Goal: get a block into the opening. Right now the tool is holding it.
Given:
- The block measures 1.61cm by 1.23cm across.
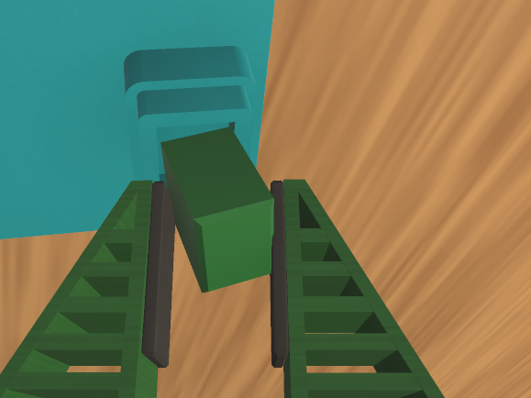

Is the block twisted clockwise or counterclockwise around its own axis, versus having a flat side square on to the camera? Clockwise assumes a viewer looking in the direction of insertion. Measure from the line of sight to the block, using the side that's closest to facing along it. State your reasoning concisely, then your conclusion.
Across its leading end, its midline runs from (169, 175) to (226, 161)
Square to the camera, that would run from (171, 181) to (224, 155)
So it's rolled about 16° clockwise
So: Clockwise
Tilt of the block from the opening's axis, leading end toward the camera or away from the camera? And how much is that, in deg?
Away, 8 degrees
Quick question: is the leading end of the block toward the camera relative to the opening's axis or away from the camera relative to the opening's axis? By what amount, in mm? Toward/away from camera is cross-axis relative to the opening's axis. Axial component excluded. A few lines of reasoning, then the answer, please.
Leading end at (198, 168), opening at (195, 160)
Gap along the axis ≈ 5.4 mm
Pushed straight in, it lands at (194, 147)
Its miss has a component of 12.4 px toward the camera
Scale that way ≈ 3.81 px/mm
Offset = 12.4 / 3.81 = 3.3 mm
So: Toward, 3.3 mm
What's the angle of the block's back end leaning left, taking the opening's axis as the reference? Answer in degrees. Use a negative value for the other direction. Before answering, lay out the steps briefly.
Leading end at (198, 168)
20 mm back along its center line: (234, 243)
If it were straight, that would be at (213, 259)
The difference has a component of 23.2 px right
At about 6.43 px/mm, that's 23.2 / 6.43 = 3.6 mm
Its back end leans asin(3.6 / 20) = 10° that way, so its leading end points left
So: -10
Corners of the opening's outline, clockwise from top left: (156, 127), (235, 121), (230, 188), (160, 194)
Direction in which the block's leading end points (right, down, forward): [-0.33, -0.60, 0.73]
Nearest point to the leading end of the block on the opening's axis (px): (199, 180)
